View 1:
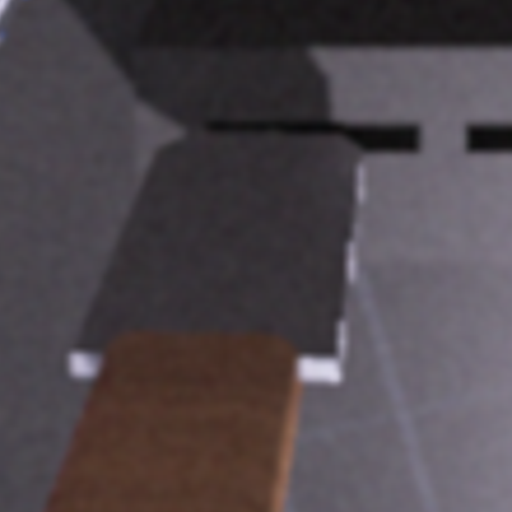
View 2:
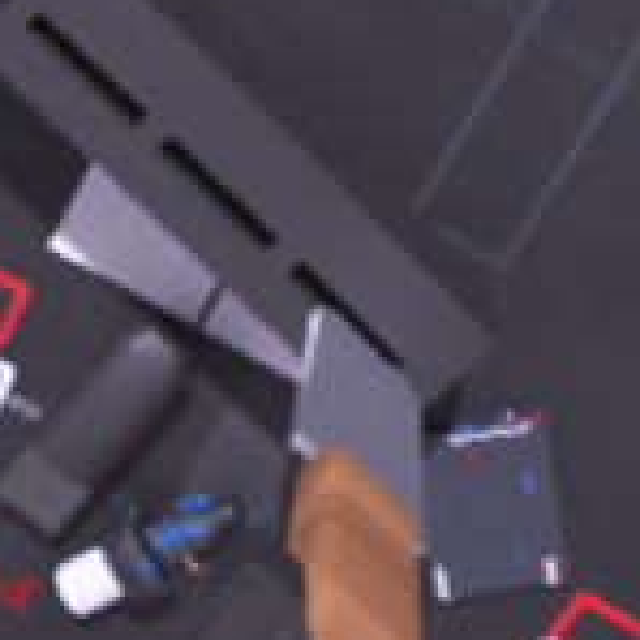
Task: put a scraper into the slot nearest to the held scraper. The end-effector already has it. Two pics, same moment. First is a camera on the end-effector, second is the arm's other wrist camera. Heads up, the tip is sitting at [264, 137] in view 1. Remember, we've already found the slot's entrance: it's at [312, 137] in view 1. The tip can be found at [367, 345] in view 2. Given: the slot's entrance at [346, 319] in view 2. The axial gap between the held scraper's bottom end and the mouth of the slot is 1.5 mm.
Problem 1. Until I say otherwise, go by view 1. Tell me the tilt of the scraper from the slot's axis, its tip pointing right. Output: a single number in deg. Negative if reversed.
1

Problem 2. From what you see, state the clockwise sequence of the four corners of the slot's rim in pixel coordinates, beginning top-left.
[204, 121], [421, 122], [421, 153], [204, 152]

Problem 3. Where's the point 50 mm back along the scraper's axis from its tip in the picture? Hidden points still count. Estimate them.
[224, 289]

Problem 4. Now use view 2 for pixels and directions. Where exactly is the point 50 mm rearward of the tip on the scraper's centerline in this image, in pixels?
[361, 445]

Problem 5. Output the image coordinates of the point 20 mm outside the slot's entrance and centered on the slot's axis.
[341, 352]

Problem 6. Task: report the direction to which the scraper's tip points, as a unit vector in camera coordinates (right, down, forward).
[0.08, -0.43, 0.90]

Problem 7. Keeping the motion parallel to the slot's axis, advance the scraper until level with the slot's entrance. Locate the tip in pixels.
[367, 343]

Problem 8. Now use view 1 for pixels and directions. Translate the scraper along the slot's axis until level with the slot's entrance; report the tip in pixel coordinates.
[265, 133]
